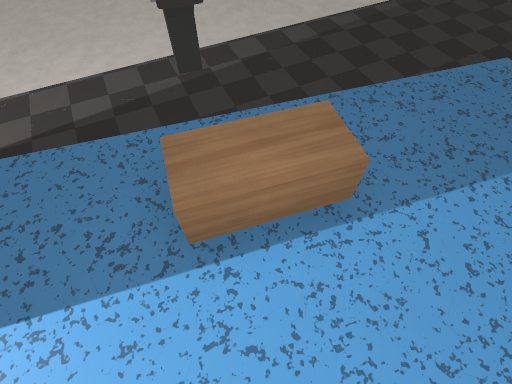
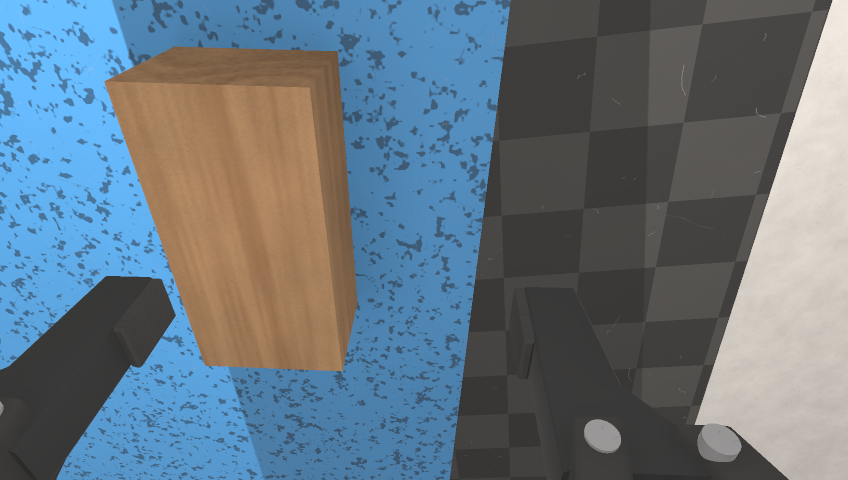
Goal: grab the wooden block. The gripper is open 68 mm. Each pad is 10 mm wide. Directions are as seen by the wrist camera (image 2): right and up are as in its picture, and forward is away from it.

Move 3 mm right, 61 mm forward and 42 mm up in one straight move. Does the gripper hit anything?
Yes.

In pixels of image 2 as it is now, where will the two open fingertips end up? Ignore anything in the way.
(277, 147) and (484, 150)

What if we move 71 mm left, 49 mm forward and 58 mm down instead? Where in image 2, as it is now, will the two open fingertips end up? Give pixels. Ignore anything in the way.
(21, 470) and (243, 478)

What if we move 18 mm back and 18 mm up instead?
(110, 199) and (532, 208)

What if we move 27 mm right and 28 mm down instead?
(306, 437) and (649, 449)

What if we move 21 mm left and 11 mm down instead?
(63, 351) and (402, 362)
